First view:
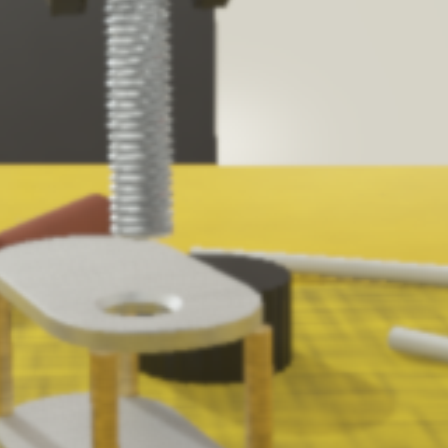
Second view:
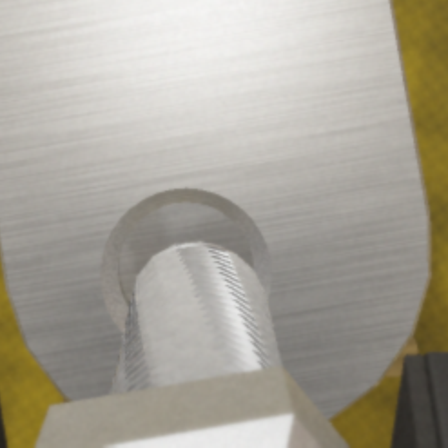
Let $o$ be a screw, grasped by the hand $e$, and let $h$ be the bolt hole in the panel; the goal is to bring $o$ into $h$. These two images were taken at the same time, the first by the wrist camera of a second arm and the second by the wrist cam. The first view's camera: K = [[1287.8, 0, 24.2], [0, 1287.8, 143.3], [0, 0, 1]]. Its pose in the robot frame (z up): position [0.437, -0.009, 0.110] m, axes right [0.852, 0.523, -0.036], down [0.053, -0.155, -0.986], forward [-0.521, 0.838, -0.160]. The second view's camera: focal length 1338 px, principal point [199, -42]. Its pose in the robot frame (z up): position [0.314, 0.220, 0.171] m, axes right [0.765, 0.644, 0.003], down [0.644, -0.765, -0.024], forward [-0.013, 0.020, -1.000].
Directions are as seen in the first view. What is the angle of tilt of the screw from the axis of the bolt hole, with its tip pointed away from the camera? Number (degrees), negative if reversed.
0.0
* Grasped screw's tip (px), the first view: [142, 233]
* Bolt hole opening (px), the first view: [138, 303]
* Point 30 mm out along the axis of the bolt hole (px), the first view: [134, 144]
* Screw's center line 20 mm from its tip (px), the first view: [140, 126]
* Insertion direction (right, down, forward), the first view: [0.04, 0.99, 0.16]
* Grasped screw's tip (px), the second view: [198, 308]
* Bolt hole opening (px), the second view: [186, 274]
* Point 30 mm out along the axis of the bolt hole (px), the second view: [183, 360]
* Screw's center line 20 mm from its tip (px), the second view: [198, 375]
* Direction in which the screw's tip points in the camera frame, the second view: [0.00, 0.02, 1.00]
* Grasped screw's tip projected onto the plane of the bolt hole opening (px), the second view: [197, 275]
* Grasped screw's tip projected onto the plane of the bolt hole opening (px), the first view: [144, 303]
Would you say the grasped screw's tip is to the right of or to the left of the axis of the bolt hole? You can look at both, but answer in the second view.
Right
